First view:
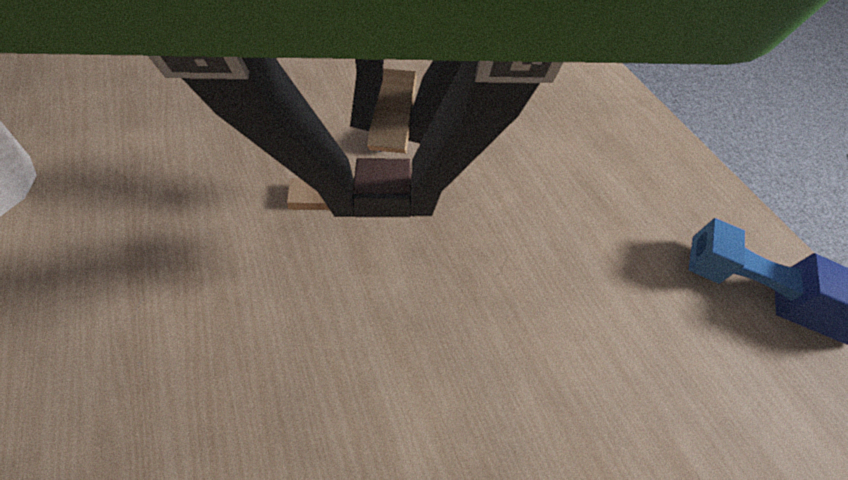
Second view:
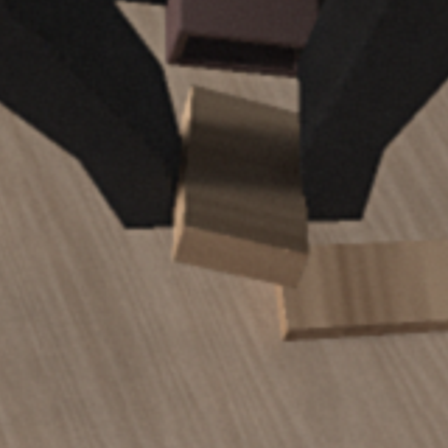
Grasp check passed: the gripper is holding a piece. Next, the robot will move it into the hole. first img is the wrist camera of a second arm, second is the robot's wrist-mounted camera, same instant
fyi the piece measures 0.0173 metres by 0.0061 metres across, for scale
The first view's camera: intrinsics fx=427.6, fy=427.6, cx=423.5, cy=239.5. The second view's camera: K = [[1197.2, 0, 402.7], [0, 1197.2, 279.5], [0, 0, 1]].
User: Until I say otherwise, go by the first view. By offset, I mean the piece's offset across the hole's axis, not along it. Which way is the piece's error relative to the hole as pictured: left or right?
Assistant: Right
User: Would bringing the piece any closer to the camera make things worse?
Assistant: Yes
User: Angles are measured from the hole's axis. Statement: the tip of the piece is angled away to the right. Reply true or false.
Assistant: false
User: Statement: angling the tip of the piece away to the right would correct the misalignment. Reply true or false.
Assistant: true
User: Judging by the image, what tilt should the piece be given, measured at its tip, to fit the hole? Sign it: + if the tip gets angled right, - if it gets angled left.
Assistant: 6°
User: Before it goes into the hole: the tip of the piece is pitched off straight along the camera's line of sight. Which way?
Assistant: Away from the lens
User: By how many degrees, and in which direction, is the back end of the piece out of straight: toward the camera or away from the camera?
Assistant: 34°, toward the camera
